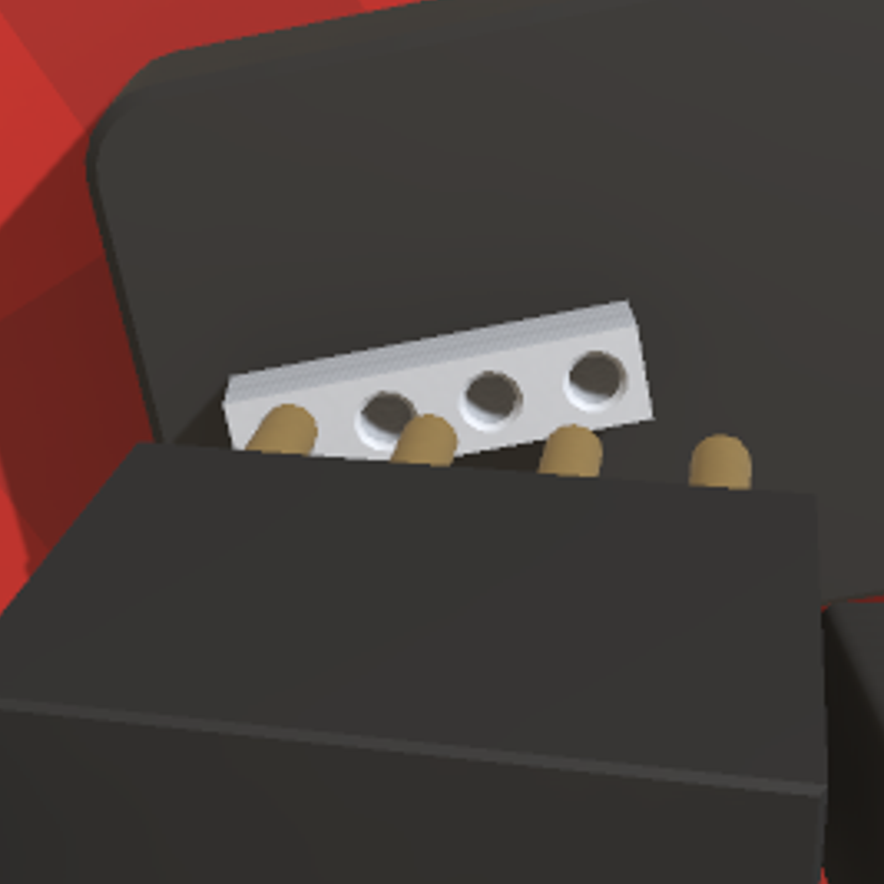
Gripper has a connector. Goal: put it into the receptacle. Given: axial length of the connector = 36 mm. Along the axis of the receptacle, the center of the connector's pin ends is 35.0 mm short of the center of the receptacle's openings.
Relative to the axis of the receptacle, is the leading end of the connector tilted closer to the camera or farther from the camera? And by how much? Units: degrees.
Closer, 2°
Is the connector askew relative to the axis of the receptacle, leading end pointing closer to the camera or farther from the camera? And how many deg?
Closer, 2°
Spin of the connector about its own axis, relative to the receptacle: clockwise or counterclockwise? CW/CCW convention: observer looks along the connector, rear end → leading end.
Clockwise
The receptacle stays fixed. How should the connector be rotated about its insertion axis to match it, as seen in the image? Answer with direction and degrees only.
counterclockwise 11 degrees
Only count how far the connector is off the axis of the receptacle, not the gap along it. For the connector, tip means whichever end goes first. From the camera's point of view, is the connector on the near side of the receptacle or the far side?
The near side.
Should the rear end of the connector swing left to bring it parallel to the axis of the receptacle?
No
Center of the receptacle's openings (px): [438, 411]
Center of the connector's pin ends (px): [501, 445]
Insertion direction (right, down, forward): [0.00, -0.29, 0.96]
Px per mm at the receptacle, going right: 13.3
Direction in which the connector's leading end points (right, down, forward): [0.19, -0.33, 0.93]
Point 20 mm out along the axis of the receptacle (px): [443, 521]
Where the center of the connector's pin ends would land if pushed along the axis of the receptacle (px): [478, 266]
